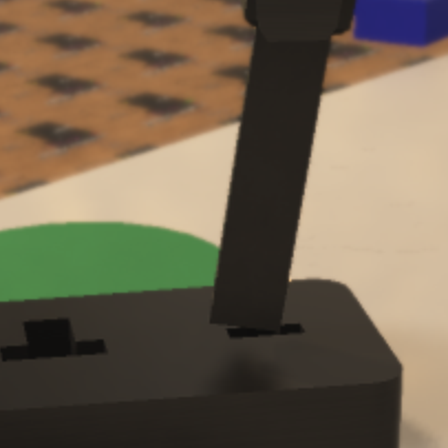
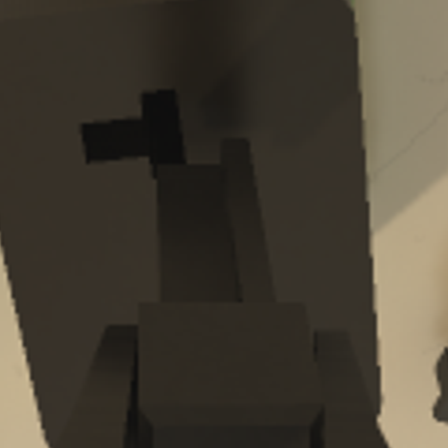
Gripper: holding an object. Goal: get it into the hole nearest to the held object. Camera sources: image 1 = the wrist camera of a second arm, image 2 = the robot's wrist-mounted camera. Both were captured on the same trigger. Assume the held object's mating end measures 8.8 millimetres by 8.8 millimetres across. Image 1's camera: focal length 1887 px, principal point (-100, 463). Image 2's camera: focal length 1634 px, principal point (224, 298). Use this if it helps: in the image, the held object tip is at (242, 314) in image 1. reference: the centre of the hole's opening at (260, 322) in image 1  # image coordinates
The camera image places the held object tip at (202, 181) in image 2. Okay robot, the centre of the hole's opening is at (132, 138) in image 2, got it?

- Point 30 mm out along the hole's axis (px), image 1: (262, 97)
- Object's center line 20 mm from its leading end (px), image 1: (268, 163)
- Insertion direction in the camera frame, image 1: [0.07, 0.90, 0.42]
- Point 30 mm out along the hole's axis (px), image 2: (129, 317)
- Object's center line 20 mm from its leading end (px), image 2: (210, 270)
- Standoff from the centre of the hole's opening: 3.7 mm
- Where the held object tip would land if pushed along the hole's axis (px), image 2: (201, 162)
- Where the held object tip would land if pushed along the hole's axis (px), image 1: (242, 341)
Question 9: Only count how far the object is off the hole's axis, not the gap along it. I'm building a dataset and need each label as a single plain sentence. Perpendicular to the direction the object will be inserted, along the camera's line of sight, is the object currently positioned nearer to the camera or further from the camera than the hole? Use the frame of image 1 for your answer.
It is positioned nearer to the camera.
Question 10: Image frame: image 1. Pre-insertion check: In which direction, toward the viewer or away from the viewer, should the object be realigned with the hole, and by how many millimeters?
Away from the viewer, 6.9 mm
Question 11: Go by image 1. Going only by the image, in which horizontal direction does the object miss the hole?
Leftward
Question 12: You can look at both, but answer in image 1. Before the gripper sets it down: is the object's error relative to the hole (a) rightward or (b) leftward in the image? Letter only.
b
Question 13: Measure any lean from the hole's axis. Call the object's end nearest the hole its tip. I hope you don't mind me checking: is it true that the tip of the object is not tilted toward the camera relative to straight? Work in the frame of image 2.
Yes
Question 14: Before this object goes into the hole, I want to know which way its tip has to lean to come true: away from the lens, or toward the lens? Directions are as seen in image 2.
Toward the lens
